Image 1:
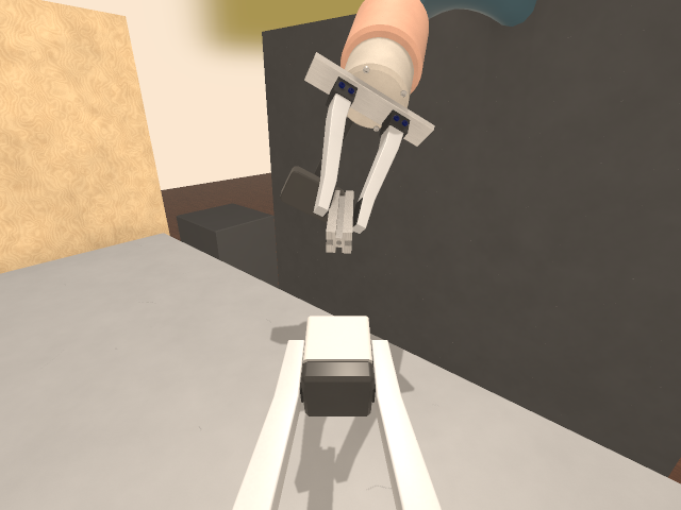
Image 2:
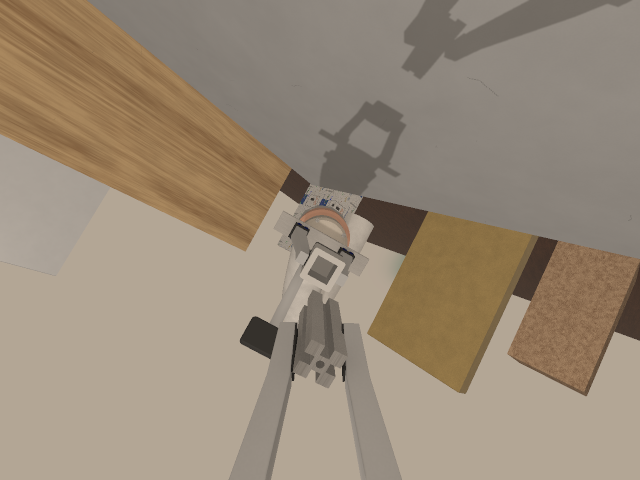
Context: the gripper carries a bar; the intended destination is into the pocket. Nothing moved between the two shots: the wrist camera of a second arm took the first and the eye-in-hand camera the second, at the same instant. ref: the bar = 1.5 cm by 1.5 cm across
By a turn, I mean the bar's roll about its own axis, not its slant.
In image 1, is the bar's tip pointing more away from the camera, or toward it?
Toward

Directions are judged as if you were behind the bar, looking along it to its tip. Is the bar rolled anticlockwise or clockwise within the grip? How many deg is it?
27° clockwise

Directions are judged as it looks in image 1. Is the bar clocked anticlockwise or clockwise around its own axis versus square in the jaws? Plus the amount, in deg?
27° anticlockwise
